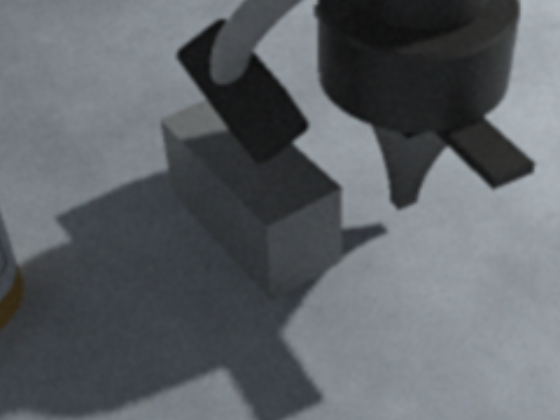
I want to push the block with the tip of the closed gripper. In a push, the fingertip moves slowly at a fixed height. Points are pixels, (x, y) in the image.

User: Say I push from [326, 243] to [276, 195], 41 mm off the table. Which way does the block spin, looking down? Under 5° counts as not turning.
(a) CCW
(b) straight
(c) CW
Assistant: b
